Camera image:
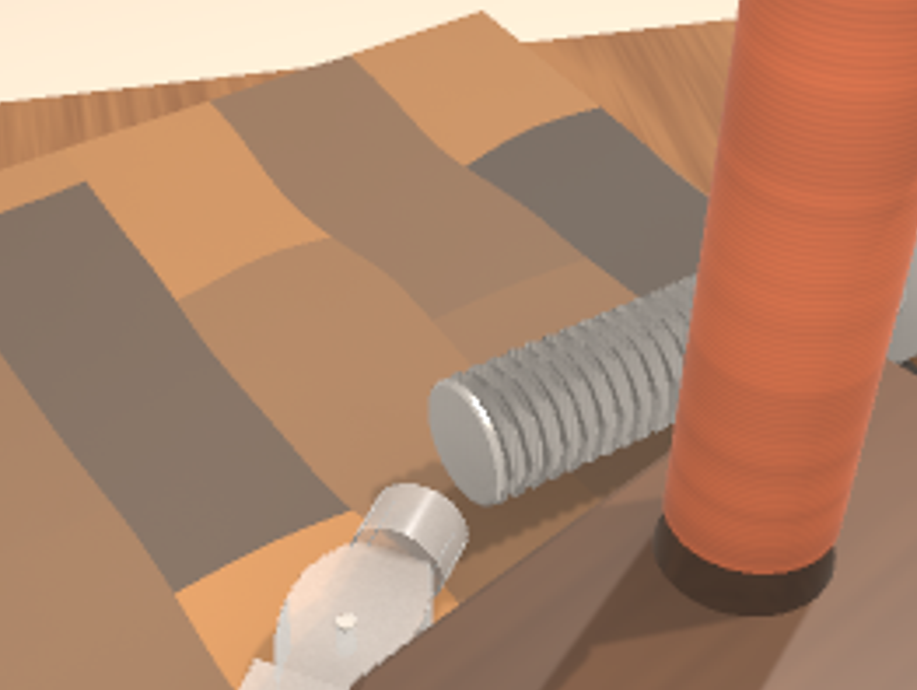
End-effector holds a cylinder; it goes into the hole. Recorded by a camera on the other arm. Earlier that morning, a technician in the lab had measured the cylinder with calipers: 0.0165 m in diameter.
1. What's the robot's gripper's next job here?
It's lined up and straight, so slide it straight in.
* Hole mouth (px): (743, 548)
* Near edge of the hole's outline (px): (730, 614)
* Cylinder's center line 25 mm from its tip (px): (795, 295)
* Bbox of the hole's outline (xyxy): [652, 484, 835, 616]
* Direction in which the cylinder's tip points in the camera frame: [0.00, 0.67, 0.74]
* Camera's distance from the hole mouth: 17.1 cm
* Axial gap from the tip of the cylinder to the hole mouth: 5.5 mm
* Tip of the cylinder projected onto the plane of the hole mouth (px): (743, 548)
